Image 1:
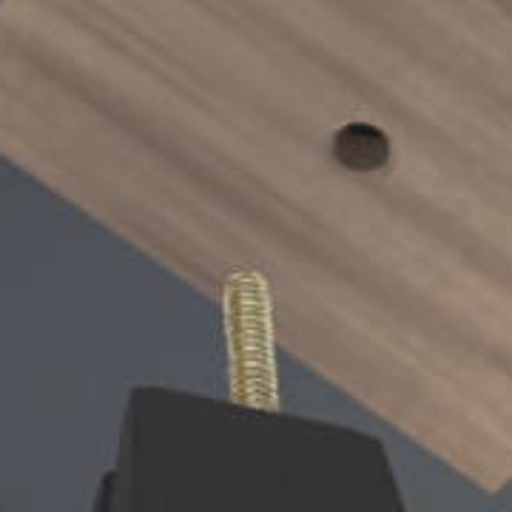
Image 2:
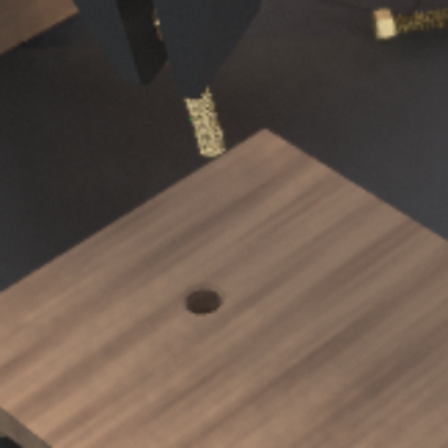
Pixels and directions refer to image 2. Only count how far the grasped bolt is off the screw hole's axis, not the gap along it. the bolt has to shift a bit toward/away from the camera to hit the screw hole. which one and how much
toward, 5.6 mm
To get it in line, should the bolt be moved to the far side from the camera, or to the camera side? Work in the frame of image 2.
To the camera side, 5.6 mm.
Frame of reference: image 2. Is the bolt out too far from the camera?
Yes
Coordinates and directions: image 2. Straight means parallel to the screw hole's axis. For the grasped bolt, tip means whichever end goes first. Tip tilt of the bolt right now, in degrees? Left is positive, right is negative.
-7°
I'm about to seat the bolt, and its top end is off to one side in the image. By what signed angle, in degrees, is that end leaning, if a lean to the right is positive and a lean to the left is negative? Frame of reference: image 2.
-7°
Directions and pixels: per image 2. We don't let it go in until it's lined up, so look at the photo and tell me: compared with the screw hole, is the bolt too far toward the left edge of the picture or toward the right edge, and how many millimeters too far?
Toward the right edge, 3.4 mm
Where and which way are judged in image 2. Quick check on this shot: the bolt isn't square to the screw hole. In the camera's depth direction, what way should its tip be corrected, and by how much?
Toward the camera, 9°
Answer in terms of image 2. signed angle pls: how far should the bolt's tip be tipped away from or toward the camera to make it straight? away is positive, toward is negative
-9°
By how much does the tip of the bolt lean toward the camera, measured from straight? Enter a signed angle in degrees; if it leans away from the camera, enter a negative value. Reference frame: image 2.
-9°
